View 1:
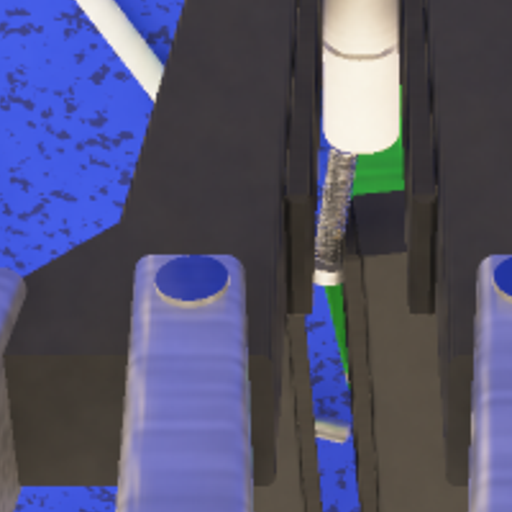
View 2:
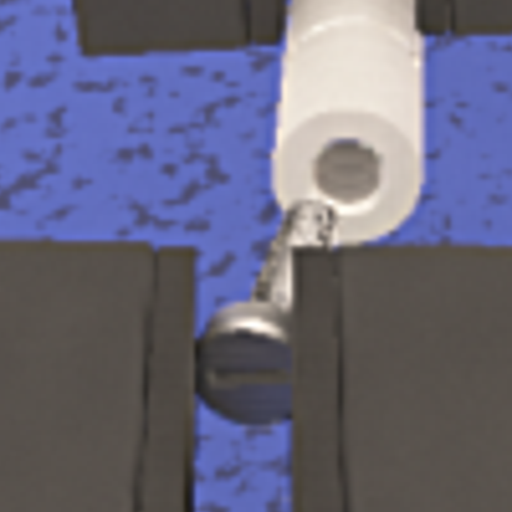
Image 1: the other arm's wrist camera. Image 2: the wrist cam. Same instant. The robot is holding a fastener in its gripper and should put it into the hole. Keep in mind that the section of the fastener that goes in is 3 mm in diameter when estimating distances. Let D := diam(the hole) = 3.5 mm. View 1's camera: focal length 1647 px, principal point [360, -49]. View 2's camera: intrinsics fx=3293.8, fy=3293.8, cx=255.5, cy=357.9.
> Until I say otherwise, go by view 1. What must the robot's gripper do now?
Tilt the fastener's rear end 8° right, pivoting on its tip. Move the fastener 1.7 mm right and 1.1 mm toward the camera. Then slide it straight in.
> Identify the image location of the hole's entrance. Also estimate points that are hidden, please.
[361, 131]
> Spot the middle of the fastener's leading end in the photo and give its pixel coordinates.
[344, 146]
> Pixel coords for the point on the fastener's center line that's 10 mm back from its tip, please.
[331, 224]
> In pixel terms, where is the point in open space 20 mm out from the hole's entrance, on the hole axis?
[362, 285]
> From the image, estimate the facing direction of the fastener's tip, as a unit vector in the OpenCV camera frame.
[0.14, -0.87, -0.48]
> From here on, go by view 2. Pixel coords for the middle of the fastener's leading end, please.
[312, 222]
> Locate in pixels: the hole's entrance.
[347, 176]
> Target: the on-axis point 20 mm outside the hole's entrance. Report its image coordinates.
[335, 370]
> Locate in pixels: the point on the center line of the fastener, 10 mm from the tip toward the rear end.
[274, 315]
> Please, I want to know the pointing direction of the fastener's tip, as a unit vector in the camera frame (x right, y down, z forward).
[0.19, -0.48, 0.86]
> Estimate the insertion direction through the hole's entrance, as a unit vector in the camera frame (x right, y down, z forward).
[0.05, -0.48, 0.87]
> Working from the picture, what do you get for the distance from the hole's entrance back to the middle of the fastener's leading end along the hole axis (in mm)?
2.7
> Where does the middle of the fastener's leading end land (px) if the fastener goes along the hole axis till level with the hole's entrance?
[314, 198]
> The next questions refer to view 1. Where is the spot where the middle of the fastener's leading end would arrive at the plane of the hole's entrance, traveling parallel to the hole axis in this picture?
[344, 124]
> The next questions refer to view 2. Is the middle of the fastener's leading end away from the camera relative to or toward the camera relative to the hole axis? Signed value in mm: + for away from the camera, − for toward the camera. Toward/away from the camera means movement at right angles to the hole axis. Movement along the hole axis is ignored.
1.3
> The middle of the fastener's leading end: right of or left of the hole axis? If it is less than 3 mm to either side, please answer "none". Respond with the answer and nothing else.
none
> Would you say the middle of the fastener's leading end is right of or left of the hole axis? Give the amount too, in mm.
1.6 mm left
